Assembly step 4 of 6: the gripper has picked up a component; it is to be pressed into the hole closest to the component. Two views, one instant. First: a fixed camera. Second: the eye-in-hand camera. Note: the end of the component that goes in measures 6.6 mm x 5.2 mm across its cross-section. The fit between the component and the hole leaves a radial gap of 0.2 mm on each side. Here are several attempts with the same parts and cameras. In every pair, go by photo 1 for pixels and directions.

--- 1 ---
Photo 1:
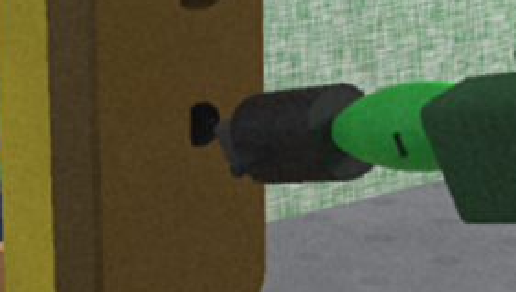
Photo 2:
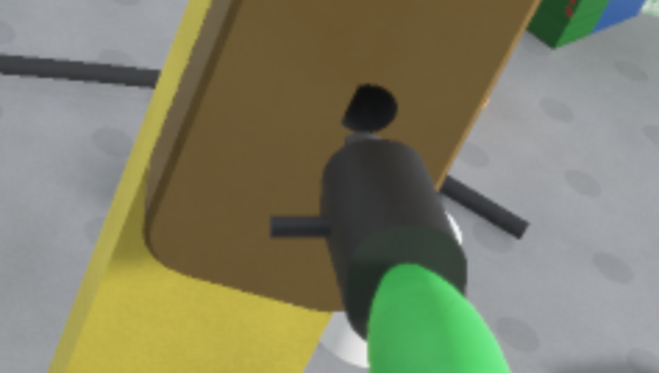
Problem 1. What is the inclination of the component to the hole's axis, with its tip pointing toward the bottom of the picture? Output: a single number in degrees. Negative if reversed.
12.7
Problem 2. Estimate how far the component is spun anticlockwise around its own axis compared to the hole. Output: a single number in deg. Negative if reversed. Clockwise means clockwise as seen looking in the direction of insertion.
16.8
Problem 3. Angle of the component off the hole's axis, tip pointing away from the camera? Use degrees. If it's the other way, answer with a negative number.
5.2
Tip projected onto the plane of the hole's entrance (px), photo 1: (195, 129)

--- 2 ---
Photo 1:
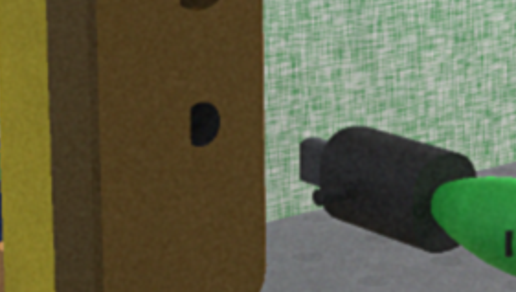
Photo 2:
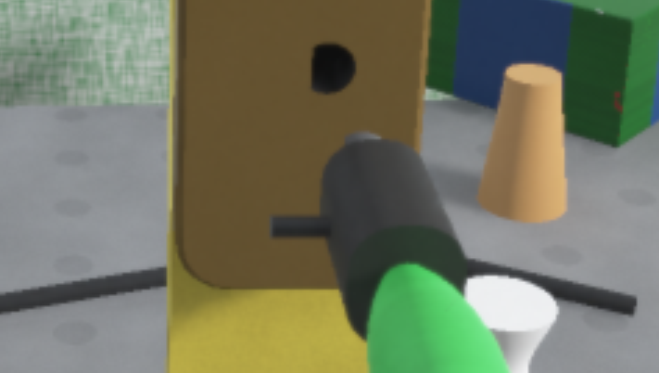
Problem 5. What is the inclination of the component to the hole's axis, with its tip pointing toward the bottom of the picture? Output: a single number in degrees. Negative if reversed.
0.0
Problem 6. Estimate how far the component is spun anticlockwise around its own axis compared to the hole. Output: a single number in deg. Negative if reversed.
0.0
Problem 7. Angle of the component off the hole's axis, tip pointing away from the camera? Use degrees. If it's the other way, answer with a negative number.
0.0
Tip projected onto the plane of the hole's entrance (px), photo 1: (201, 124)
